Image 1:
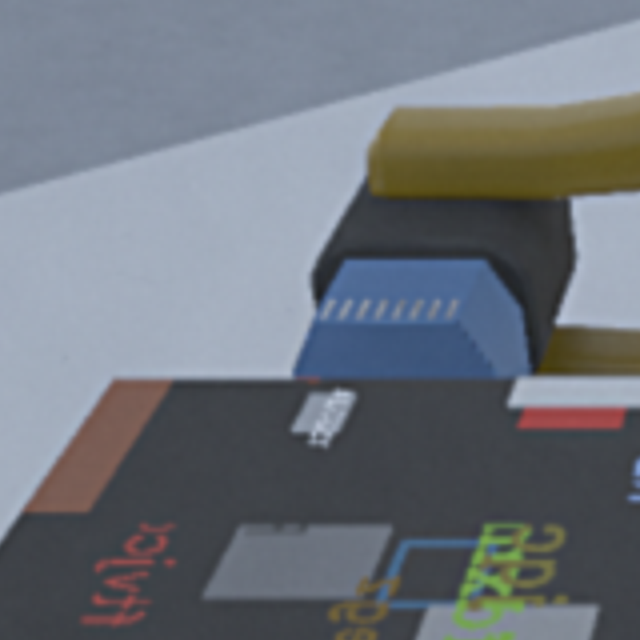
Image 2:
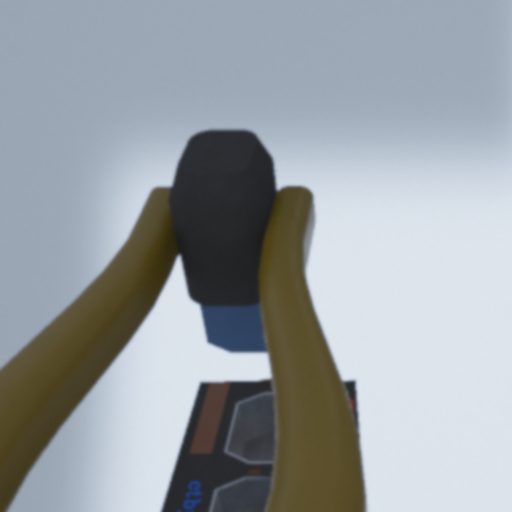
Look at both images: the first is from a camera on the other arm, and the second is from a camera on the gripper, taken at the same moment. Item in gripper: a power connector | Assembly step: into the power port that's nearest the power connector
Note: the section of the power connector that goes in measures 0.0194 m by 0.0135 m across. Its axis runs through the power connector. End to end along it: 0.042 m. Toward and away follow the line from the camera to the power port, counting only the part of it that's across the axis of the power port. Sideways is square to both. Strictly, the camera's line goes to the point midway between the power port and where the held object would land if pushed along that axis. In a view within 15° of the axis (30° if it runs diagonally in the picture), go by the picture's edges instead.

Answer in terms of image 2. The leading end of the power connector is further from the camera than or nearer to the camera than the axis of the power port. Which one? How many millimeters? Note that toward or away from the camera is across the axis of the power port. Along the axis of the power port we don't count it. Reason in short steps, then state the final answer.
Image 2: tip at (246,321), power port at (263,426)
Image 1: tip at (396,384), power port at (344,562)
Let g be the gap along the axis, d the offset away from image 2's camera, and s the offset to the right in image 2
s ≈ 0.0 mm
In image 2 it looks 21.8 mm out along the axis: 0.68 g + 0.73 d = 21.8
In image 1 it looks -2.4 mm across the axis (right is positive): -0.97 d + 0.23 s = -2.4
Solving: g = 29.4 mm, d = 2.5 mm
Answer: Further, 2.5 mm

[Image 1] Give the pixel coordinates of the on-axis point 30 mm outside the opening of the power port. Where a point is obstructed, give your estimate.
(423,388)

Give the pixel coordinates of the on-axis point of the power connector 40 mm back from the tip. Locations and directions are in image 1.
(479,208)

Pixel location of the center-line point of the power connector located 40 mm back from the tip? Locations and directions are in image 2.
(219,158)

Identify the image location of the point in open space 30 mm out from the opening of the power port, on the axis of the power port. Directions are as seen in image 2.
(247,327)

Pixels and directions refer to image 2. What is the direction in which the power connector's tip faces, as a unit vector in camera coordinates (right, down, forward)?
[0.00, 0.83, 0.56]

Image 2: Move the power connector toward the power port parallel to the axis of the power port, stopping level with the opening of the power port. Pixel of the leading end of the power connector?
(262,418)

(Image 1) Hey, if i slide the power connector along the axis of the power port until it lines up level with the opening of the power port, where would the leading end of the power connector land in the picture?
(315,555)
